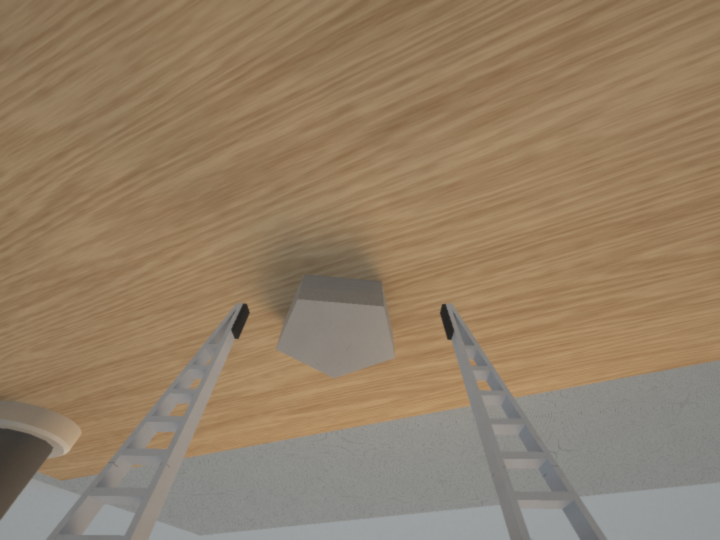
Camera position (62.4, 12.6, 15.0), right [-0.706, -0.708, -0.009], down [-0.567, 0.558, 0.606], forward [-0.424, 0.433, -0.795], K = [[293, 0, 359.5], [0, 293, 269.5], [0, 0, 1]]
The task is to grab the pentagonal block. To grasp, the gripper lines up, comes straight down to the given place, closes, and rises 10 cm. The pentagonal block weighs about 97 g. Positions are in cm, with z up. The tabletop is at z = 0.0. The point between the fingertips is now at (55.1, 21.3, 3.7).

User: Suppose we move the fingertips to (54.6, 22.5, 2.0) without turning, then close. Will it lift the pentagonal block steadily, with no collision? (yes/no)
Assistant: yes
